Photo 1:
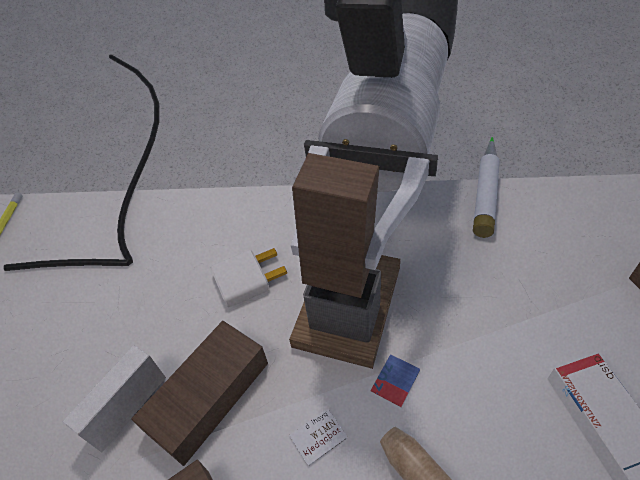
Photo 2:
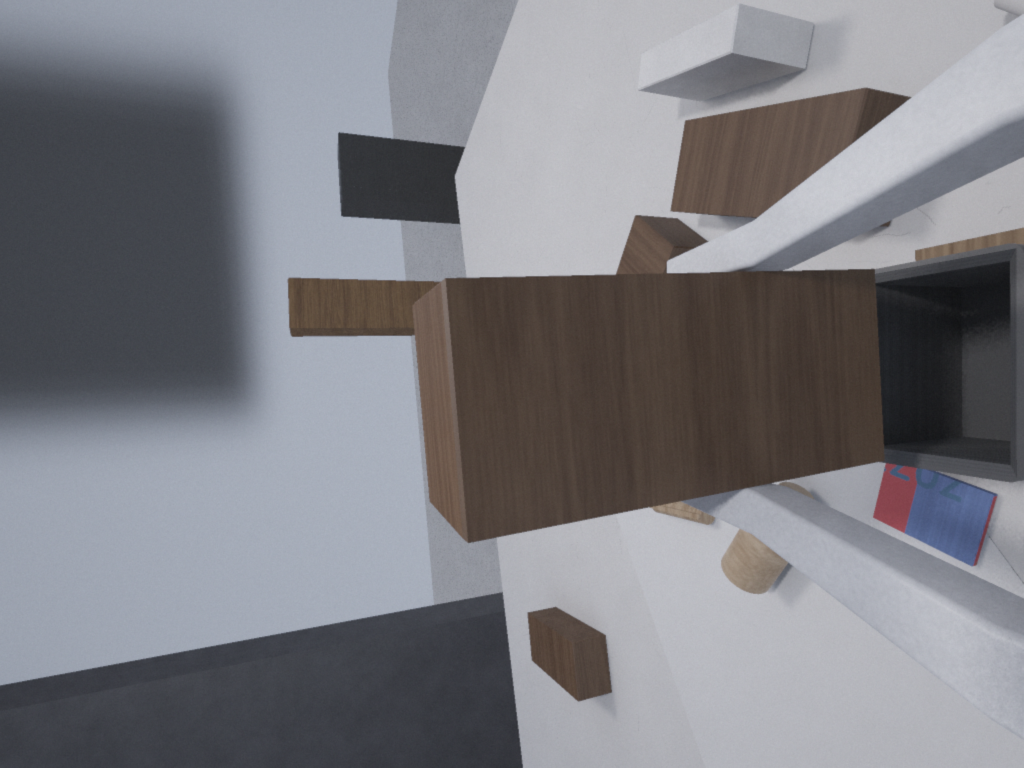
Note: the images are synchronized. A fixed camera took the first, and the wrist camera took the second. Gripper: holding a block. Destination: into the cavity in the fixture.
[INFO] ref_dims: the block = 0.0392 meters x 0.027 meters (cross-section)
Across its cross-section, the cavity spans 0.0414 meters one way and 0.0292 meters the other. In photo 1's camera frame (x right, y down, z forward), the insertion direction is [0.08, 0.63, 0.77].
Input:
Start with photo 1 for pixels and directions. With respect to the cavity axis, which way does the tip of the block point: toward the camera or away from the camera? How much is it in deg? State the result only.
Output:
away, 1°

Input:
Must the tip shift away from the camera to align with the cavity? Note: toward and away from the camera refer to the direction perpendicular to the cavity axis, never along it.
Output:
yes

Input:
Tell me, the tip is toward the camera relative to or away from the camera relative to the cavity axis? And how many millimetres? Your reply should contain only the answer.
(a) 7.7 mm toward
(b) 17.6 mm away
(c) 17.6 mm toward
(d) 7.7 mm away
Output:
a

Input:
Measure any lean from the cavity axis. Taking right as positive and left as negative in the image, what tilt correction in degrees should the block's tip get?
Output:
3°

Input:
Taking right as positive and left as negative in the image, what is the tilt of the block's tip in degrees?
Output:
-3°

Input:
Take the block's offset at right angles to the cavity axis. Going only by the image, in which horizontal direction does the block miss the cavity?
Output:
Leftward

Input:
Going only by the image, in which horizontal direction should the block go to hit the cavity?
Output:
Rightward
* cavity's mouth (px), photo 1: [342, 283]
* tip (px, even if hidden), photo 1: [337, 274]
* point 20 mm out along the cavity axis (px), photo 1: [341, 266]
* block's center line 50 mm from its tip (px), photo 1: [336, 225]
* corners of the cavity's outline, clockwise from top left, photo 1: [320, 261], [376, 272], [366, 307], [307, 293]
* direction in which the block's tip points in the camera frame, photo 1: [0.03, 0.62, 0.78]
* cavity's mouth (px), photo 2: [926, 365]
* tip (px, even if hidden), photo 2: [822, 366]
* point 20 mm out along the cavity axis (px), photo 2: [863, 367]
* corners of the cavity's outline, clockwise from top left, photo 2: [863, 283], [1004, 260], [1004, 466], [865, 447]
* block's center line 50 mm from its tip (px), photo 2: [634, 386]
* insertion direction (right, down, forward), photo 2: [0.94, -0.04, 0.34]
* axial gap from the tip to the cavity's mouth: 21.9 mm
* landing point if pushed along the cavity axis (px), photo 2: [889, 364]
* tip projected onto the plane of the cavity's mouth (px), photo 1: [338, 292]

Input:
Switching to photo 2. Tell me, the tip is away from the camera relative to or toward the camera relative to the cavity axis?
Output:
away

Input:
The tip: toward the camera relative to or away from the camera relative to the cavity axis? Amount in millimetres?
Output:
away, 8.3 mm
